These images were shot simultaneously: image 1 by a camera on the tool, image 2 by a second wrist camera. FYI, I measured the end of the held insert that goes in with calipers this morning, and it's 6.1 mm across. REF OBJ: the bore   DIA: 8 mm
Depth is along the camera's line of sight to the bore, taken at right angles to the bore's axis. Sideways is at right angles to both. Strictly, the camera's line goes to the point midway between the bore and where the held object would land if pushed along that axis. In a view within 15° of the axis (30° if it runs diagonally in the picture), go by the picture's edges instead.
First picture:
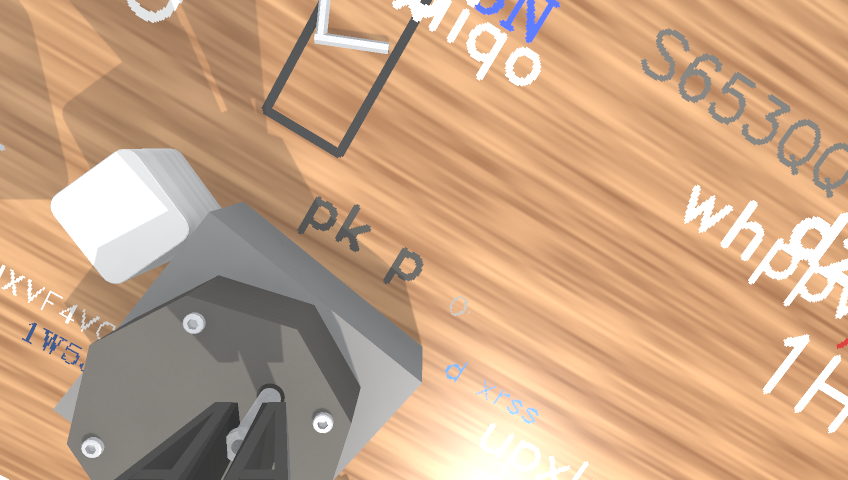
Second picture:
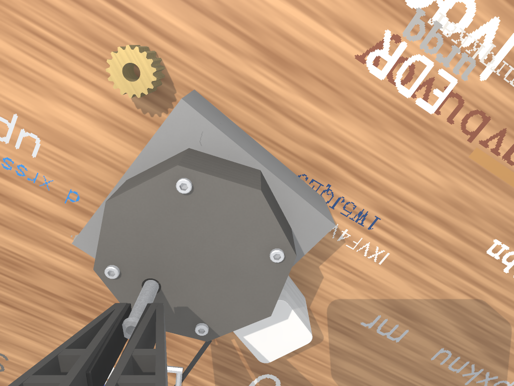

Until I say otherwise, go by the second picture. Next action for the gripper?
It's lined up and straight, so slide it straight in.
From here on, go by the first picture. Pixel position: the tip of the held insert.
[270, 398]
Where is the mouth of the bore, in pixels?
[270, 396]
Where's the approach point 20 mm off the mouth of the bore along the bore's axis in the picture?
[247, 434]
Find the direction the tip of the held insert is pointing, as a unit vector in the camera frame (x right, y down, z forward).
[0.00, -0.17, 0.99]
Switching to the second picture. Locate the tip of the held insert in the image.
[151, 286]
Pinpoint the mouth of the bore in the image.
[151, 286]
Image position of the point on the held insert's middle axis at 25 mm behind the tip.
[132, 330]
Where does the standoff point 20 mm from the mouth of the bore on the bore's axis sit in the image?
[136, 320]
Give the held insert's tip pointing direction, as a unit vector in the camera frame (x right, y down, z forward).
[0.00, -0.38, 0.93]
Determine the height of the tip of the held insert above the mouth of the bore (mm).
0.2 mm
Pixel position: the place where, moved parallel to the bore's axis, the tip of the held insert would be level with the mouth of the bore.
[151, 285]
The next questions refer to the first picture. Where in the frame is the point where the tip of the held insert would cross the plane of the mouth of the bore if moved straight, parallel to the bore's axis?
[270, 397]
